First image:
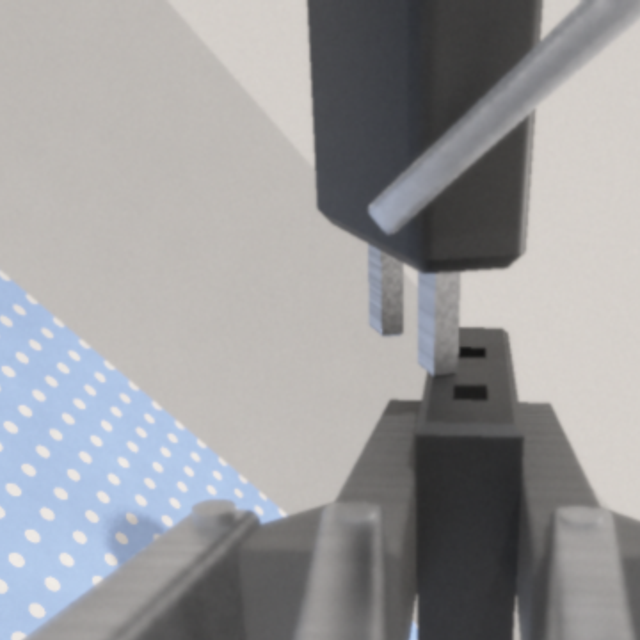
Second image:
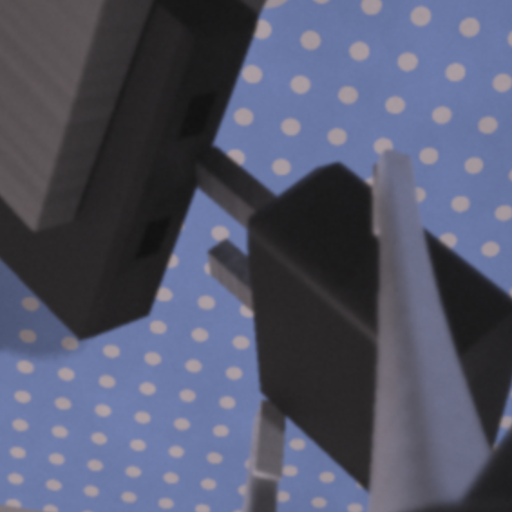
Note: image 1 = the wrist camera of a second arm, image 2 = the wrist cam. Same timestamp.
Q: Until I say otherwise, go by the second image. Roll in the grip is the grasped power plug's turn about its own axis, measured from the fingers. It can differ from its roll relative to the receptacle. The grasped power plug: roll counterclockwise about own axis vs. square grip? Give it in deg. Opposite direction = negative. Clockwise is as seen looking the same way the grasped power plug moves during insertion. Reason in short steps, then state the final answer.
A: Across its tip, its midline runs from [200, 219] to [220, 205]
Square in the fingers, that would run from [201, 215] to [220, 209]
So it's rolled about 27° counterclockwise
Final answer: +27

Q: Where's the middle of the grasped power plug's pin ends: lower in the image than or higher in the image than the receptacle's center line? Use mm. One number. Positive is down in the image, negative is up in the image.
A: 0.0

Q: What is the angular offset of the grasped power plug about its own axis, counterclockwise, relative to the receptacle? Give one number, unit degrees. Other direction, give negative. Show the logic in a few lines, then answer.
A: Across its tip, its midline runs from [200, 219] to [220, 205]
Matched to the receptacle, that would run from [201, 215] to [220, 209]
So it's rolled about 27° counterclockwise
Final answer: +27

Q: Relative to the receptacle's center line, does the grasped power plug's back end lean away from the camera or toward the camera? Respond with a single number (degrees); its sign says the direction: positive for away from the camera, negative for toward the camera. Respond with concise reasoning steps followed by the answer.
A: Tip at [210, 212]
30 mm back along its center line: [349, 332]
If it were straight, that would be at [348, 338]
The difference has a component of 3.0 px toward the camera
At about 2.25 px/mm, that's 3.0 / 2.25 = 1.3 mm
Its back end leans asin(1.3 / 30) = 2° that way, so its tip points away from the camera
Final answer: -2

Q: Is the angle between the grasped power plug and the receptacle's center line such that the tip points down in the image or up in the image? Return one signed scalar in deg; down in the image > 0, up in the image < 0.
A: +1

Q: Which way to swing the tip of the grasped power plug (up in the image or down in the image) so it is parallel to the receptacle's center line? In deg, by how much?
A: 1 deg up

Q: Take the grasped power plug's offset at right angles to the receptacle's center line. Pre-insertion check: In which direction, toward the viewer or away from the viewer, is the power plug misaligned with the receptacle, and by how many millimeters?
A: Away from the viewer, 13.2 mm

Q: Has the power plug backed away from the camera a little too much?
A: Yes
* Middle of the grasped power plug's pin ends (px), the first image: [410, 350]
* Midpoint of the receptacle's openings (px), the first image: [470, 370]
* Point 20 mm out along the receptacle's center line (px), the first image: [473, 237]
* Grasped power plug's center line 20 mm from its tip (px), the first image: [410, 224]
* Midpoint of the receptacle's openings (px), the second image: [174, 179]
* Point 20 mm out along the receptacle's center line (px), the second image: [270, 266]
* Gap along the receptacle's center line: 0.8 mm
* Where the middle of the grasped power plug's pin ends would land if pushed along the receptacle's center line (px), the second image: [207, 209]
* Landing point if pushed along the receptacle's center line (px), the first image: [410, 355]
